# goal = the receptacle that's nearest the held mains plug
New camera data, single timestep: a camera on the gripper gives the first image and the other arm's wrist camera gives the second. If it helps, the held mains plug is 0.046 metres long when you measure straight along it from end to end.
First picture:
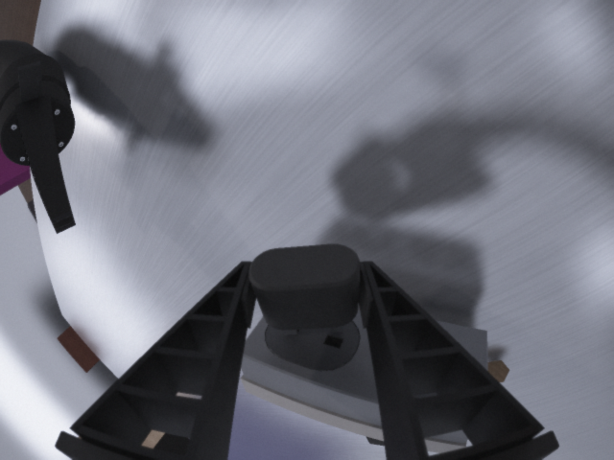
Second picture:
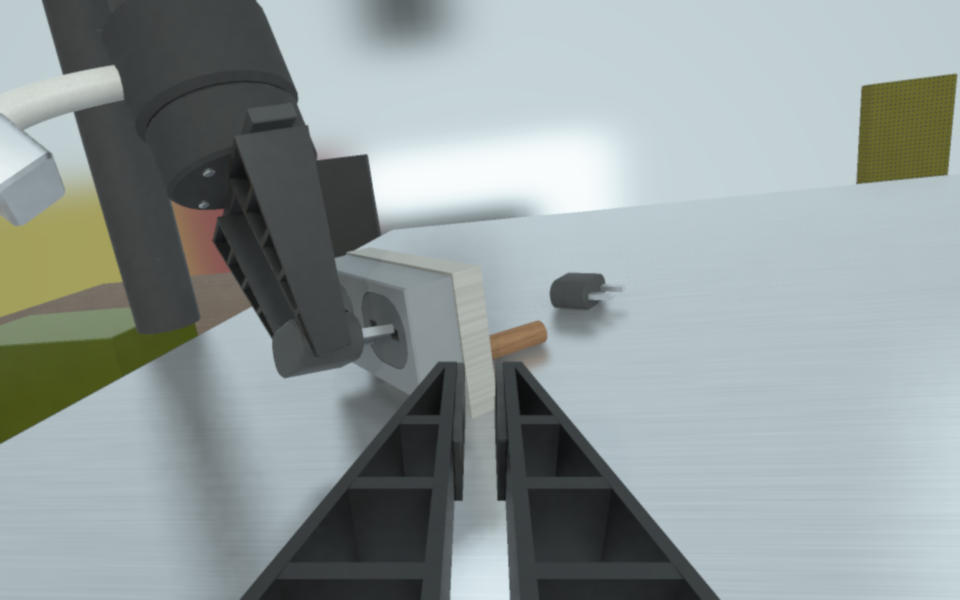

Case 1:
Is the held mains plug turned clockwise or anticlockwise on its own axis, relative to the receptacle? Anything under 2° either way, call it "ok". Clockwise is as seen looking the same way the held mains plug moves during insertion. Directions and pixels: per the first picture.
Anticlockwise

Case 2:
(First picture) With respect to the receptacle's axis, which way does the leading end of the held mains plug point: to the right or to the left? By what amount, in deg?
4° right

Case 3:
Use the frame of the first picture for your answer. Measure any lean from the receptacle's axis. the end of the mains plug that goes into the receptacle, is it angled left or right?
right

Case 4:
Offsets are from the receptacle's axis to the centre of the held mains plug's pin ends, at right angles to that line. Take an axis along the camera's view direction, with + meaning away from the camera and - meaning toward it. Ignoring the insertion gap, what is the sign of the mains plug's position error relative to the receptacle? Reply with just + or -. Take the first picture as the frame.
+

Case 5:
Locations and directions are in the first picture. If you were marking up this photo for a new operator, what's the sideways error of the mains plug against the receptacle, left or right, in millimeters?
Right, 0.9 mm

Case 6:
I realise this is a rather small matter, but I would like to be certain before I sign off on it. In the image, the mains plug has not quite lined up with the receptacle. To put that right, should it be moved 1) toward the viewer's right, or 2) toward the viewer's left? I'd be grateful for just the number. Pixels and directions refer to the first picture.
2

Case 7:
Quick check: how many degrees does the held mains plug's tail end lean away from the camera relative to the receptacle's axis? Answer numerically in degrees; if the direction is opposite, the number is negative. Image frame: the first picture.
-7
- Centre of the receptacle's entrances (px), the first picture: (312, 334)
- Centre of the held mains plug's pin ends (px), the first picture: (313, 330)
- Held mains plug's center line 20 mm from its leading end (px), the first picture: (310, 306)
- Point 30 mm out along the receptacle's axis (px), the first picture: (310, 290)
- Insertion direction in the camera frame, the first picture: [0.03, 0.85, 0.53]
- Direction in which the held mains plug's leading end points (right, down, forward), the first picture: [0.10, 0.77, 0.63]
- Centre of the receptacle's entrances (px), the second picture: (383, 330)
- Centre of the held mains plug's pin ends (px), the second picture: (381, 334)
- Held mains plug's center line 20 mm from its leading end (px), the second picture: (342, 341)
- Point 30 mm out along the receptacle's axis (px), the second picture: (324, 348)
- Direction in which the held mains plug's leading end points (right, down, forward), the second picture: [0.80, -0.11, 0.59]
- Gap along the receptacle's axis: 1.3 mm
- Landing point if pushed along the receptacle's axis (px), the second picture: (384, 333)
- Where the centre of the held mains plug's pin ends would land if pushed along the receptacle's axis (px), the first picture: (313, 331)

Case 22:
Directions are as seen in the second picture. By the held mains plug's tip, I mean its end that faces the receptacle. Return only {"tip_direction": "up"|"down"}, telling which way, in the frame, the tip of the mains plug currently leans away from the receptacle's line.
{"tip_direction": "down"}
